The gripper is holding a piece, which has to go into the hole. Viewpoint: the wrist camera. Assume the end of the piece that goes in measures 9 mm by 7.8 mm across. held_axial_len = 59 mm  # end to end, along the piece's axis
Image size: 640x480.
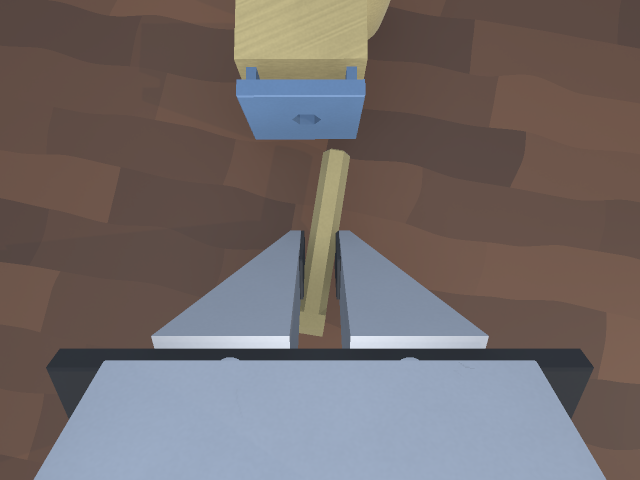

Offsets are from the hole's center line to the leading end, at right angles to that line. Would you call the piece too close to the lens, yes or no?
No
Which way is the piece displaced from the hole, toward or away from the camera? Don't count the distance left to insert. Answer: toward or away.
away
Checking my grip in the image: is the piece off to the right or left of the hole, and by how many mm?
Right, 9.8 mm
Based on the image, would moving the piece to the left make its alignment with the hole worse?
No
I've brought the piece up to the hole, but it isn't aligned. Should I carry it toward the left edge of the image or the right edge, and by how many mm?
The left edge, 9.8 mm
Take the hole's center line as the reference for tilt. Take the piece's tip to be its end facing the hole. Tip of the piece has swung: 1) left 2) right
2
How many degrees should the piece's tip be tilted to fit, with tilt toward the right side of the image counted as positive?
-9°
